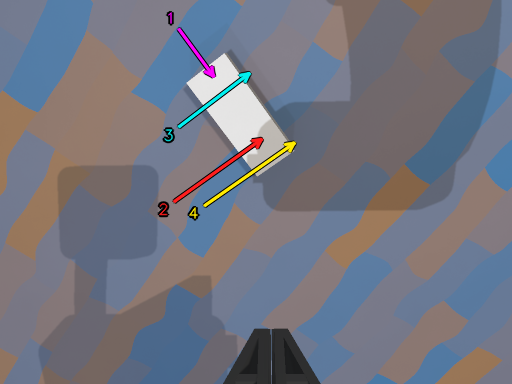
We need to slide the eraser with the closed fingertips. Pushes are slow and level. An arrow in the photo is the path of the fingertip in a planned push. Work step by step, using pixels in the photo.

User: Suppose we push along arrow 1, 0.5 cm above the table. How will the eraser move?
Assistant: Center of mass: (242, 115)
Path: (179, 29) to (213, 75)
The line of the push goes through the center of mass.
That leaves almost no lever to turn it.
Answer: It slides along with almost no turn.
